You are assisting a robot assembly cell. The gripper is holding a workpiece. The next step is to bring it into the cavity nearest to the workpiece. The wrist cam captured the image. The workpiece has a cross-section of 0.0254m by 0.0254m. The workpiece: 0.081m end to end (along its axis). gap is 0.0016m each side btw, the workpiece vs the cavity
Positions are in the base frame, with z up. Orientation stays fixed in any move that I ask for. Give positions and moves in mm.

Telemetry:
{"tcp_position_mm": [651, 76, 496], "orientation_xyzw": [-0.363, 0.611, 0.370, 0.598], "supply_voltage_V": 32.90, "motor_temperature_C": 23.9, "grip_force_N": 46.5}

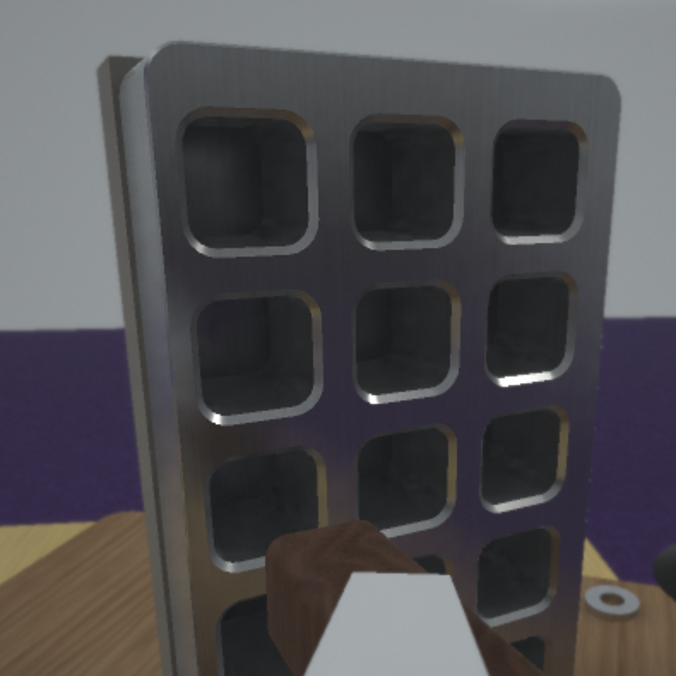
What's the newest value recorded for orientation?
[-0.363, 0.611, 0.370, 0.598]
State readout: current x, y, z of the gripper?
[651, 76, 496]
